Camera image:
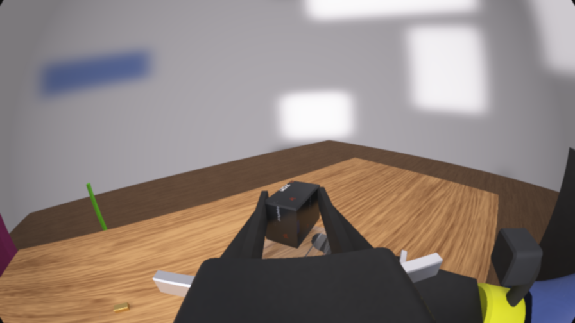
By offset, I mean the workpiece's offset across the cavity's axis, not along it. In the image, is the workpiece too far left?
No

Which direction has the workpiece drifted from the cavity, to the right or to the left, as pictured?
It has drifted to the right.

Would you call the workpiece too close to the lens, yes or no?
No

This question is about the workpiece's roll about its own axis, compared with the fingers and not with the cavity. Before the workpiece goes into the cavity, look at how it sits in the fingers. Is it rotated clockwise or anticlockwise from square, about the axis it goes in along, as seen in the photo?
It's rotated clockwise from square.
